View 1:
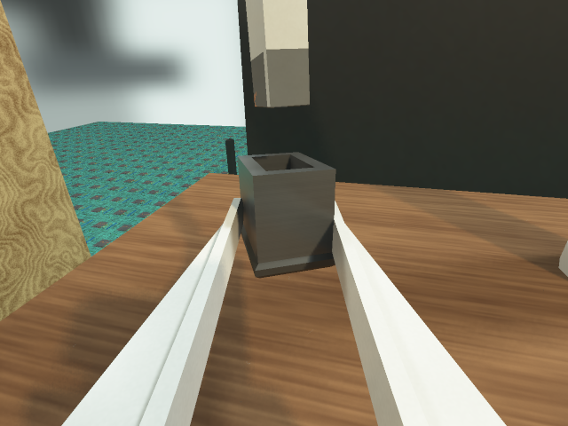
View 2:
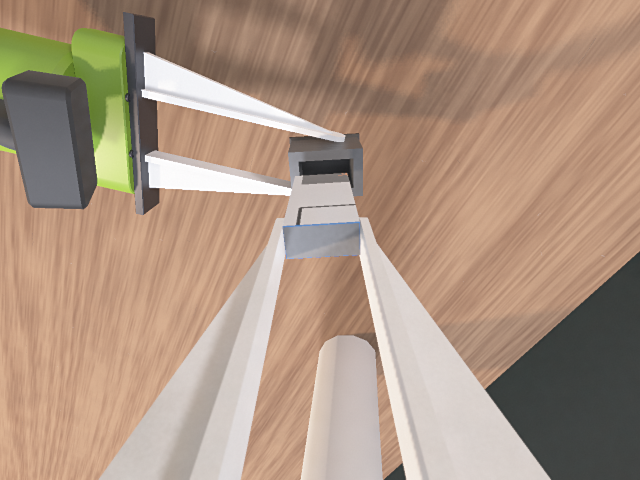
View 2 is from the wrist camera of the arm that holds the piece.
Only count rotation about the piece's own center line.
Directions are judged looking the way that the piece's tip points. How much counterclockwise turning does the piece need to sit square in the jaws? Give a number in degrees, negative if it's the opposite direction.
-3
